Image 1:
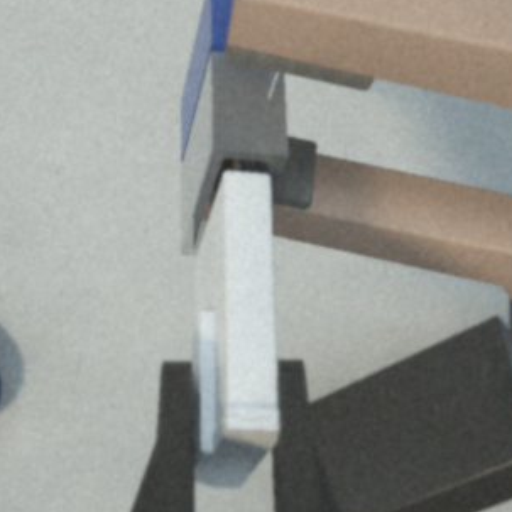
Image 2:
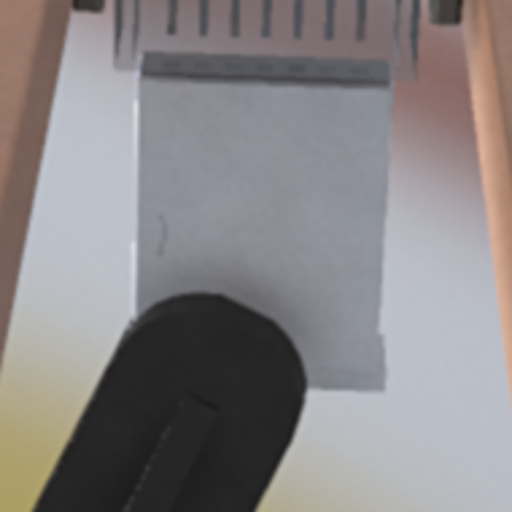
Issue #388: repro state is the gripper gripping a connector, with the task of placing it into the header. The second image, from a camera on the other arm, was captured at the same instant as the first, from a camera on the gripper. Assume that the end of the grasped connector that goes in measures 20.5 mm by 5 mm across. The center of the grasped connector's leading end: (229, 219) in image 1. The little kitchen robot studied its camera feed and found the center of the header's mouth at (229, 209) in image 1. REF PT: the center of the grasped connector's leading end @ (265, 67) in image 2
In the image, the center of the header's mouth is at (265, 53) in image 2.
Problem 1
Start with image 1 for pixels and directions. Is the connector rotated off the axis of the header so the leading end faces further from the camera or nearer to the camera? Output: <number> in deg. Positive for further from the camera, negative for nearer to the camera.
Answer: 0
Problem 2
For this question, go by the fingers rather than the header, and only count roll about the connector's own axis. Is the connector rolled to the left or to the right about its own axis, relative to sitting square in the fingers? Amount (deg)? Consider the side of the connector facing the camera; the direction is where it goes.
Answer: Right, 11 deg
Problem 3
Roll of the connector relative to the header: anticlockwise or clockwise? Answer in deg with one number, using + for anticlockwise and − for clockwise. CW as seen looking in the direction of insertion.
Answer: 0
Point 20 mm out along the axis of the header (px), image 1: (232, 373)
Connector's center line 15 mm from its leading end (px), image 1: (232, 340)
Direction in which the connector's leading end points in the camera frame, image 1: [-0.02, -0.93, 0.38]
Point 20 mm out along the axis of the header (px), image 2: (258, 269)
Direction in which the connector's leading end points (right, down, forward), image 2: [0.03, -0.94, -0.34]
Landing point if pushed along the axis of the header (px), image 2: (265, 53)
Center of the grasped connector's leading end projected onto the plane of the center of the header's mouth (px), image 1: (229, 209)
